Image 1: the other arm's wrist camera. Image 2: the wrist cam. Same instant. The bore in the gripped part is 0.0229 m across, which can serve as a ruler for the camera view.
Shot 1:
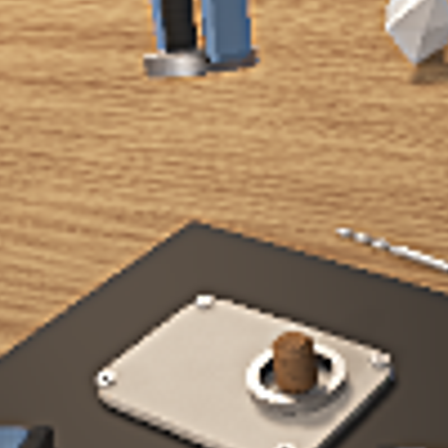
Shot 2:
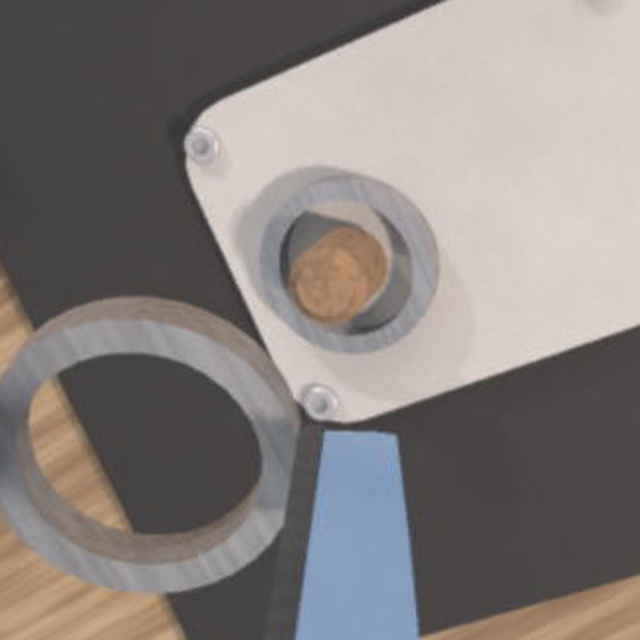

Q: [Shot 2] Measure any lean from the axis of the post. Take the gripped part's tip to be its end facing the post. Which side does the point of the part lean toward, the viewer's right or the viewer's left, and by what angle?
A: The viewer's left, 13°
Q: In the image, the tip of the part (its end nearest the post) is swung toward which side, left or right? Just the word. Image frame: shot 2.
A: left
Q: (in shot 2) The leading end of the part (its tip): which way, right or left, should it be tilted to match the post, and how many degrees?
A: Right, 13°
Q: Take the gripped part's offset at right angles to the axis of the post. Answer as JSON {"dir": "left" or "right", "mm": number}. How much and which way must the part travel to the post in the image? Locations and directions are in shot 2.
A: {"dir": "left", "mm": 9}
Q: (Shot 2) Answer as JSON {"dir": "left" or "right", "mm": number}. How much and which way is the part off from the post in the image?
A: {"dir": "right", "mm": 9}
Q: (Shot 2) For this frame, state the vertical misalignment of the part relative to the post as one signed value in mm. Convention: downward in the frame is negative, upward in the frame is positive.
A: +11 mm
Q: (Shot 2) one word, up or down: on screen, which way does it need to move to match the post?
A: down
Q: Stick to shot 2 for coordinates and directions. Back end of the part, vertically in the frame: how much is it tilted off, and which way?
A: 8°, down
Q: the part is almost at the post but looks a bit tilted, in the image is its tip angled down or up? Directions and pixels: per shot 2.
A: its tip is angled up.
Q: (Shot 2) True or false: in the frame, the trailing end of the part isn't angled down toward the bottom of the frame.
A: False
